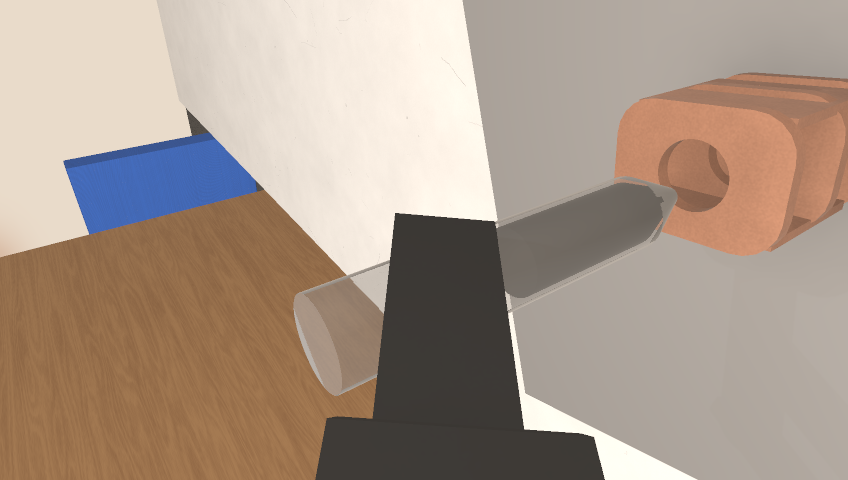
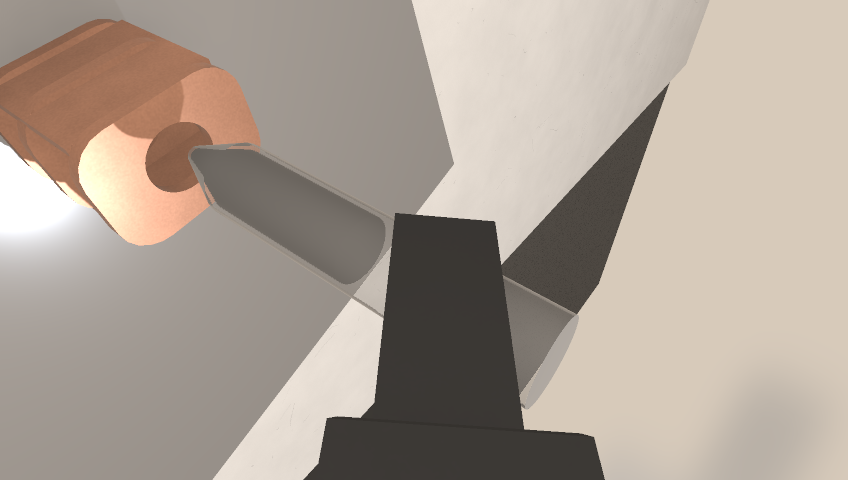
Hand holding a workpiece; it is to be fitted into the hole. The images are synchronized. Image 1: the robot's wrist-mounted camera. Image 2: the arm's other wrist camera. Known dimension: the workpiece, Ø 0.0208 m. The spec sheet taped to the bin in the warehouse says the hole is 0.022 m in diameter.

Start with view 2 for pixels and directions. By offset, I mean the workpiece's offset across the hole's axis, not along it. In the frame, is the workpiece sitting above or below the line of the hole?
Above
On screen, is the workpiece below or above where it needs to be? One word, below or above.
above
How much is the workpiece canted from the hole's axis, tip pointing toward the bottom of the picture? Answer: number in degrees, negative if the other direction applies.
0
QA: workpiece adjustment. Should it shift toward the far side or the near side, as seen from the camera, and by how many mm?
Far side, 3.3 mm
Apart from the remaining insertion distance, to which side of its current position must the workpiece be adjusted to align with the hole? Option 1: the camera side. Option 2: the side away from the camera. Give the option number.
2
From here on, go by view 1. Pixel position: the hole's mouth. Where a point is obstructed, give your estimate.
(691, 176)
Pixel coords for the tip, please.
(669, 195)
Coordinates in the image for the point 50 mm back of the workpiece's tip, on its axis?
(548, 246)
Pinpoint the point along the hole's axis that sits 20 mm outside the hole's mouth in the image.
(649, 193)
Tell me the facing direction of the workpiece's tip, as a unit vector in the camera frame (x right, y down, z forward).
[0.82, -0.29, 0.49]
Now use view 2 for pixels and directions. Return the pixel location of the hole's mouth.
(181, 157)
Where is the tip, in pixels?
(196, 154)
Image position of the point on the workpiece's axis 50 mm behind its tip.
(322, 228)
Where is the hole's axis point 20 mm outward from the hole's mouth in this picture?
(224, 183)
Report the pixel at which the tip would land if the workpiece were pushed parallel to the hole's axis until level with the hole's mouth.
(178, 144)
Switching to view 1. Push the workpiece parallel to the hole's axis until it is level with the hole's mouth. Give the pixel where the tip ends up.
(685, 189)
